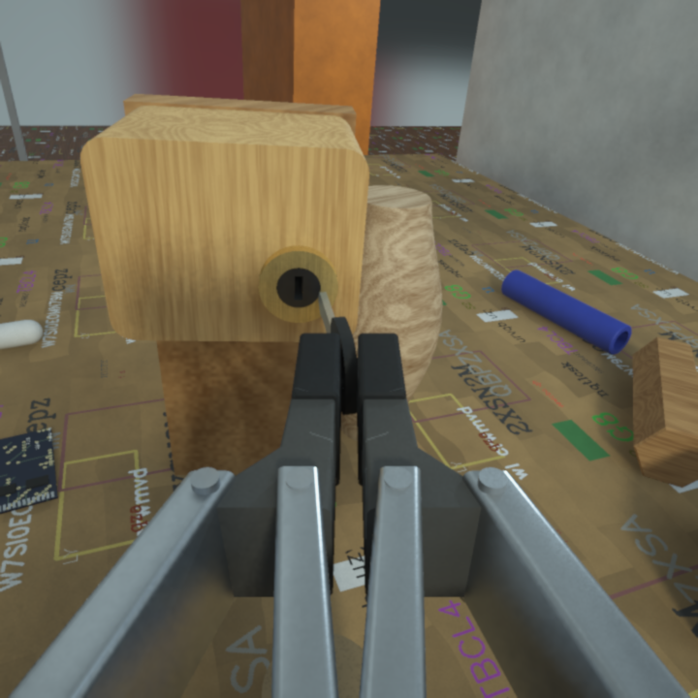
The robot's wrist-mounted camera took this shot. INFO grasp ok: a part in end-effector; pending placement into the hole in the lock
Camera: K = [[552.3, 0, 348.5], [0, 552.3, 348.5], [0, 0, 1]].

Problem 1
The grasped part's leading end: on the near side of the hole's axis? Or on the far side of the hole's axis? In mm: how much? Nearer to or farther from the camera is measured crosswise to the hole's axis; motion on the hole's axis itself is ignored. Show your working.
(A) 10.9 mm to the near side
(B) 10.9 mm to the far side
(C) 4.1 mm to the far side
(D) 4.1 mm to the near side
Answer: Tip at [321, 299], hole at [298, 288]
Gap along the axis ≈ 0.3 mm
Pushed straight in, it lands at [321, 298]
Its miss has a component of 11.9 px to the far side
Scale that way ≈ 2.91 px/mm
Offset = 11.9 / 2.91 = 4.1 mm
Answer: C
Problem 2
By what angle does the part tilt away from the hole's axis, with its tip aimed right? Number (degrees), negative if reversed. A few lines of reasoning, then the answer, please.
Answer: Tip at [321, 299]
30 mm back along its center line: [337, 348]
If it were straight, that would be at [326, 350]
The difference has a component of 11.1 px right
At about 3.76 px/mm, that's 11.1 / 3.76 = 3.0 mm
Its tail end leans asin(3.0 / 30) = 6° that way, so its tip points left
Answer: -6
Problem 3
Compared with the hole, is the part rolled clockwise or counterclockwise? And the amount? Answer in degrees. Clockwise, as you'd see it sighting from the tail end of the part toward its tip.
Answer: counterclockwise, 4 degrees
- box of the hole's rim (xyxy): [294, 275, 303, 300]
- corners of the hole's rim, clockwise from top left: [294, 275], [303, 276], [302, 300], [294, 299]
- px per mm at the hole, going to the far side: 2.9
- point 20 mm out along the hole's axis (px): [299, 319]
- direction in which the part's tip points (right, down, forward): [-0.18, -0.51, 0.84]
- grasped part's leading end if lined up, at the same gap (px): [298, 288]
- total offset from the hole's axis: 8.0 mm
